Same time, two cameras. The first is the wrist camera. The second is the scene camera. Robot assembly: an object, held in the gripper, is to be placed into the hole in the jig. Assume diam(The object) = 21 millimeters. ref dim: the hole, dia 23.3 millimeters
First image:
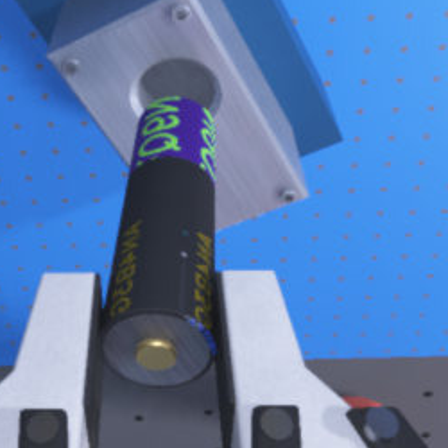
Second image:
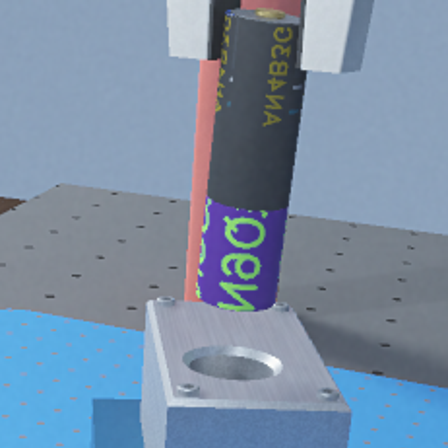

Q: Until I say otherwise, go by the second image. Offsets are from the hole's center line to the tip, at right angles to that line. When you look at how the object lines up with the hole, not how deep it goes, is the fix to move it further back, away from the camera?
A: Yes
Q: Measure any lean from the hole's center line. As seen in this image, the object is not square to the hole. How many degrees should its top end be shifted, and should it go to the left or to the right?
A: 2 degrees, to the left
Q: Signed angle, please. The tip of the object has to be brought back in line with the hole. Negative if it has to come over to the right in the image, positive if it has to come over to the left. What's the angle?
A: -2°
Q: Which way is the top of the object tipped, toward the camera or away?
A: toward
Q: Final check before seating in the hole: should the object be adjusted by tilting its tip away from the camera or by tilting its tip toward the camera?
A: It should be adjusted by tilting its tip 3° toward the camera.
